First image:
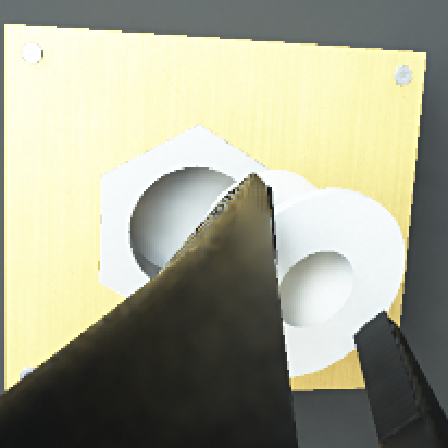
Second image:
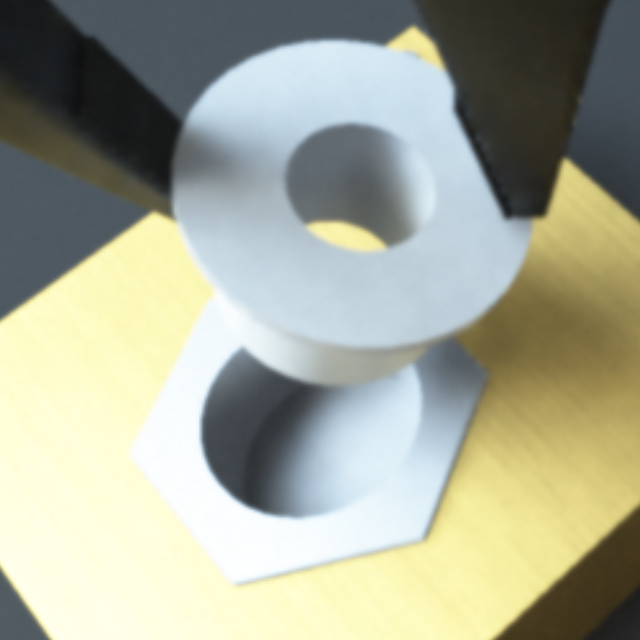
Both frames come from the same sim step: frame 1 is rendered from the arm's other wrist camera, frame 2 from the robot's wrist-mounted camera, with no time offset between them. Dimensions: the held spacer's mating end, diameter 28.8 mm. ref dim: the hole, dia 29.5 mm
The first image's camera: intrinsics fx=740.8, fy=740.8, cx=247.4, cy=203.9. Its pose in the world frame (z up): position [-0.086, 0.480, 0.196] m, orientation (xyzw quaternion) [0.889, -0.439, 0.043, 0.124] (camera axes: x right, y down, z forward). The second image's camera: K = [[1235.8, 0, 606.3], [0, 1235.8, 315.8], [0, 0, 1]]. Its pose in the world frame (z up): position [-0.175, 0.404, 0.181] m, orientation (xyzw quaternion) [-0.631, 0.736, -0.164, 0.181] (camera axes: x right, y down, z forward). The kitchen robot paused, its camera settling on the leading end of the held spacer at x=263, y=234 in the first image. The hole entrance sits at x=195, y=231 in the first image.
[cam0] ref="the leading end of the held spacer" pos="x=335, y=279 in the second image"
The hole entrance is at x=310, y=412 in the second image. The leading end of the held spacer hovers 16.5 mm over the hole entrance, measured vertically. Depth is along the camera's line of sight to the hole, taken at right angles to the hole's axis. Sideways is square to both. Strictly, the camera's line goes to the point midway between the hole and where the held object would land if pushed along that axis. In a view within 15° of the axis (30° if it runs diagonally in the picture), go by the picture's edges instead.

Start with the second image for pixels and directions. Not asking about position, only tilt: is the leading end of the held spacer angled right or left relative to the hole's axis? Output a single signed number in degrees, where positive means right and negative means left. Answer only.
-18
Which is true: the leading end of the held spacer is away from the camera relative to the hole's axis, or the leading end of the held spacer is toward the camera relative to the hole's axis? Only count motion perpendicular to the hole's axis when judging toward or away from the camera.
away
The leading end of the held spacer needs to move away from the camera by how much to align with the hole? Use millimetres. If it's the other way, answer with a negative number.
-5.5
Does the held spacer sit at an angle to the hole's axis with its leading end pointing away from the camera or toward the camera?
away
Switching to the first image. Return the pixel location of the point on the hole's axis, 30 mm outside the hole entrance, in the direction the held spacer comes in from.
x=214, y=267
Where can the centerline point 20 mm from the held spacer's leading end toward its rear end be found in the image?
x=310, y=284
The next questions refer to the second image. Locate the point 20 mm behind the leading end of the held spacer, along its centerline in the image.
x=358, y=194
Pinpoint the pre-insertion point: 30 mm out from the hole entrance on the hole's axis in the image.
x=236, y=303
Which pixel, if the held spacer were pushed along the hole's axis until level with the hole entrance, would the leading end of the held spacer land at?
x=365, y=339
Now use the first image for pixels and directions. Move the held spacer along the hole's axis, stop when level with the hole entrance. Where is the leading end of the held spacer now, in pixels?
x=248, y=218
